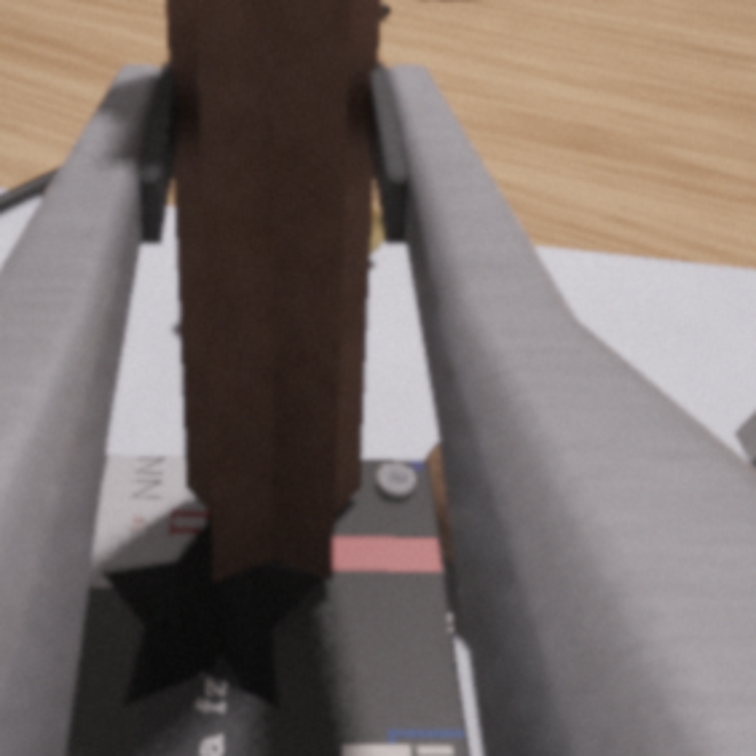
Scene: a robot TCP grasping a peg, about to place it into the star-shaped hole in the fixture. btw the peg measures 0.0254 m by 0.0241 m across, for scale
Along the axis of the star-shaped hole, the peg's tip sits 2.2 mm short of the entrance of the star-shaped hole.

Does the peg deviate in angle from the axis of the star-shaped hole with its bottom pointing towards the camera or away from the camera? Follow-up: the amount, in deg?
0.0 degrees
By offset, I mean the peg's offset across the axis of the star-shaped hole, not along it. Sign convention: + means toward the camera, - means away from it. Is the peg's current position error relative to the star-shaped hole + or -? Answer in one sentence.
The error is -.
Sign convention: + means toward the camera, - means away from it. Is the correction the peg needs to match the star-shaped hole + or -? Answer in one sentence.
The correction is +.
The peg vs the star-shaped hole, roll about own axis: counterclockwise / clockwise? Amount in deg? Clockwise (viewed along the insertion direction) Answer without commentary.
counterclockwise, 1.0 degrees
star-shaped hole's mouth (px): [210, 606]
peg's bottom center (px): [273, 512]
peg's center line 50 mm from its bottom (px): [273, 215]
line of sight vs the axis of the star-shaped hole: 37.1 degrees
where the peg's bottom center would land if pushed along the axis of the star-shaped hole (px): [273, 523]
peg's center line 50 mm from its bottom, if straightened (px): [273, 215]
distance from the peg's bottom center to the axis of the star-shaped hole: 15.1 mm
